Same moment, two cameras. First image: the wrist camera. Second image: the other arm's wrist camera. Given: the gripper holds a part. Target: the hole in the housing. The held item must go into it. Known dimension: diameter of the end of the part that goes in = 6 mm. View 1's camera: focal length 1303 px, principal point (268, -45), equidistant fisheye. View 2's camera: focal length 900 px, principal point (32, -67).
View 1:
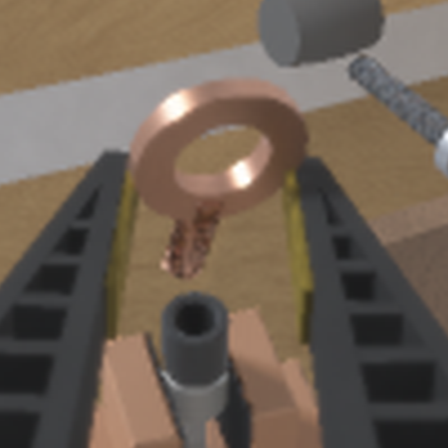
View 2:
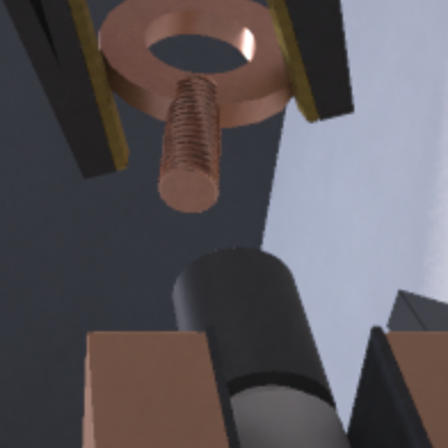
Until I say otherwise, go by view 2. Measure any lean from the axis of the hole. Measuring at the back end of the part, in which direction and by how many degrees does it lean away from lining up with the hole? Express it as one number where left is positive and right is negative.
-12°
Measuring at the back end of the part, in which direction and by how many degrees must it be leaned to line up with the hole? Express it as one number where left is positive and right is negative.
+12°
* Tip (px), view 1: (182, 265)
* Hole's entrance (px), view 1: (195, 316)
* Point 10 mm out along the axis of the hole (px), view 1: (195, 276)
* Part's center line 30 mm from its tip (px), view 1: (229, 118)
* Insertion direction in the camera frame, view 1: [-0.05, 0.80, 0.60]
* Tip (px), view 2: (188, 192)
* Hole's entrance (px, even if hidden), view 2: (232, 288)
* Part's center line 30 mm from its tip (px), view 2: (200, 24)
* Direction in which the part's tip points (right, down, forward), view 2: [-0.20, 0.46, -0.86]
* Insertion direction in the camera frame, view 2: [0.00, 0.44, -0.90]
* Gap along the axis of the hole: 13 mm
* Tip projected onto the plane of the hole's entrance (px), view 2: (210, 293)
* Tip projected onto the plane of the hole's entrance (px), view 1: (182, 316)
